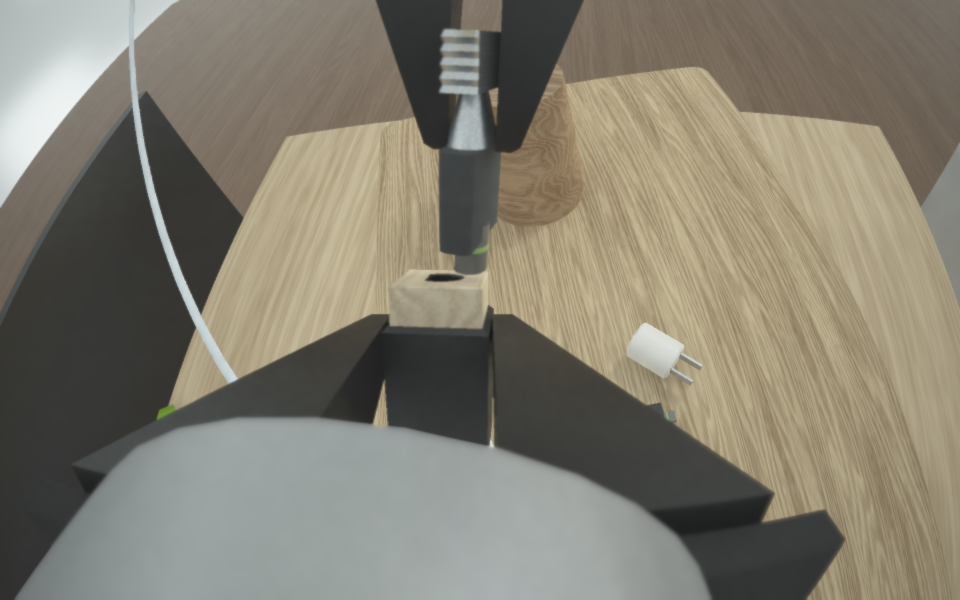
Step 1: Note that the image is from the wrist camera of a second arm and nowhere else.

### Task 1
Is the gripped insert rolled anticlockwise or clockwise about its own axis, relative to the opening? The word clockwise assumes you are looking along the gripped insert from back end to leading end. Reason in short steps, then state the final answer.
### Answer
Across its leading end, its midline runs from [456, 264] to [482, 269]
Matched to the opening, that would run from [455, 266] to [482, 267]
So it's rolled about 13° clockwise
Answer: Clockwise
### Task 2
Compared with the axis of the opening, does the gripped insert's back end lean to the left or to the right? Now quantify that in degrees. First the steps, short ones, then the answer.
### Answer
Leading end at [469, 266]
30 mm back along its center line: [473, 130]
If it were straight, that would be at [470, 128]
The difference has a component of 1.8 px to the right
At about 4.91 px/mm, that's 1.8 / 4.91 = 0.4 mm
Its back end leans asin(0.4 / 30) = 1° that way, so its leading end points to the left
Answer: 1° right
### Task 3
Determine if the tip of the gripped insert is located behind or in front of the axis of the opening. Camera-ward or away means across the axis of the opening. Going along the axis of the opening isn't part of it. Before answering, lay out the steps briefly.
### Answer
Leading end at [469, 266], opening at [441, 277]
Gap along the axis ≈ 2.9 mm
Pushed straight in, it lands at [469, 279]
Its miss has a component of 2.3 px toward the viewer
Scale that way ≈ 0.86 px/mm
Offset = 2.3 / 0.86 = 2.7 mm
Answer: In front
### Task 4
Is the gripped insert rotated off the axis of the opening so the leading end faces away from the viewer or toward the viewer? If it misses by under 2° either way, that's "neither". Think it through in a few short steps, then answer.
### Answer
If it were straight, the gripped insert would be seen about 80° from end-on
It's seen about 63° from end-on
Its back end leans 80 - 63 = 17° toward the viewer, so its leading end points away from the viewer
Answer: Away
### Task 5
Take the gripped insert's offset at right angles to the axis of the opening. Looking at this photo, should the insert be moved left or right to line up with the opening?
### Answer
It should be moved left.
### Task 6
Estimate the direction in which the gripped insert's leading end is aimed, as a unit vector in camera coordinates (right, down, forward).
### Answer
[-0.04, 0.86, 0.51]
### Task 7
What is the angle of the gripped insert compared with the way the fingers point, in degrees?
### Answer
8
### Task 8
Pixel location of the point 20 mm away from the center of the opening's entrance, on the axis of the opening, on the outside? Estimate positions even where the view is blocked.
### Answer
[441, 188]
